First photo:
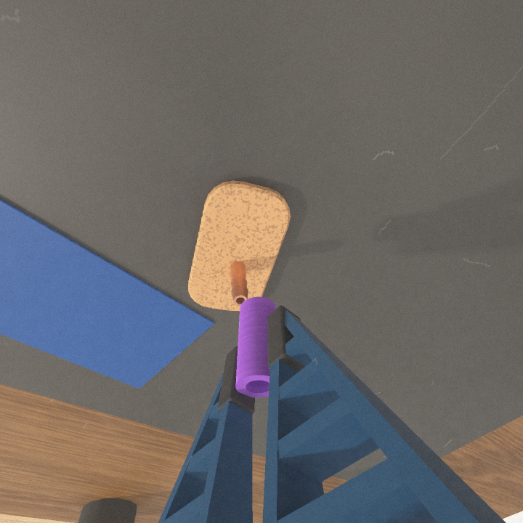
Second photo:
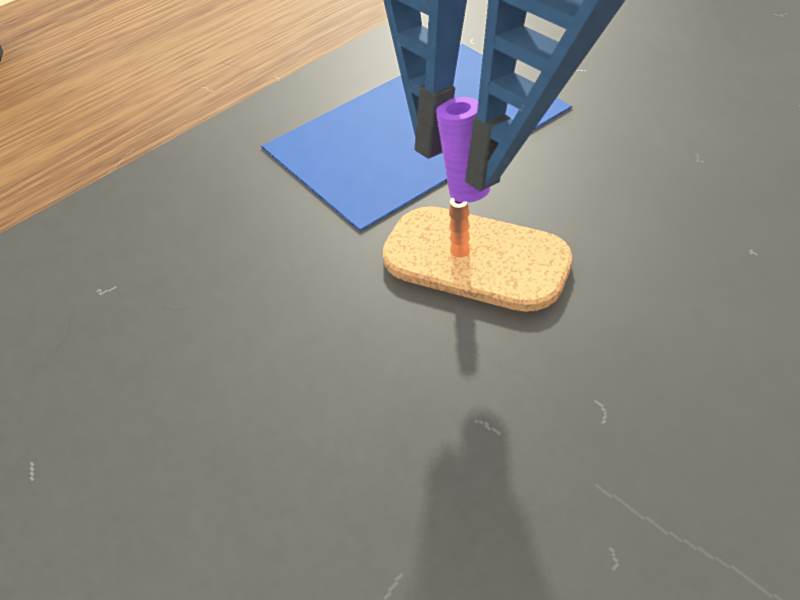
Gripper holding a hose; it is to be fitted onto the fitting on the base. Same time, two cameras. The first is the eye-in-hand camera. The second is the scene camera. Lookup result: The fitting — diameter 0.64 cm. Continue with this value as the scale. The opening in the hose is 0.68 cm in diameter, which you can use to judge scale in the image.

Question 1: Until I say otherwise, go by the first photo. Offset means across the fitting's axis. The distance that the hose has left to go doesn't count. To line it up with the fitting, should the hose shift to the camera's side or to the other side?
the other side
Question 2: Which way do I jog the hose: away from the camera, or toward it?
away
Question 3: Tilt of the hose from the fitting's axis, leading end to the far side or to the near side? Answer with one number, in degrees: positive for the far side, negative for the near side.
-6
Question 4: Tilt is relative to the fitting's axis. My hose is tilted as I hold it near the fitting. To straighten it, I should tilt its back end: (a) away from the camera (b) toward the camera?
b
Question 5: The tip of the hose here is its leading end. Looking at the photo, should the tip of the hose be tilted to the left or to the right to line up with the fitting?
To the left.
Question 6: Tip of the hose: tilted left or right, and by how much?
Right by 6°
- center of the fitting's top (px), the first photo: (240,300)
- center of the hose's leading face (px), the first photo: (258,308)
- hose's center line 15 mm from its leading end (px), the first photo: (258,348)
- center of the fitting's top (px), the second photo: (458,201)
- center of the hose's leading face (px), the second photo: (469,191)
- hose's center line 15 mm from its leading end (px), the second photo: (463,146)
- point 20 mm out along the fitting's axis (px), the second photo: (457,147)
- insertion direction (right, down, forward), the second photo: [0.07, 0.67, 0.74]
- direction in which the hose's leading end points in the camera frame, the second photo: [0.17, 0.74, 0.65]
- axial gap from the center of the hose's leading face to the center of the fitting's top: 8.8 mm
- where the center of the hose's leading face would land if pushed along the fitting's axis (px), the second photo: (470,213)
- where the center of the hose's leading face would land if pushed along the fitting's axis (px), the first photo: (255,291)
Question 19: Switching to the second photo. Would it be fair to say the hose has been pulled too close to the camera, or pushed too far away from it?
pulled
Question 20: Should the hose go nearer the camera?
No
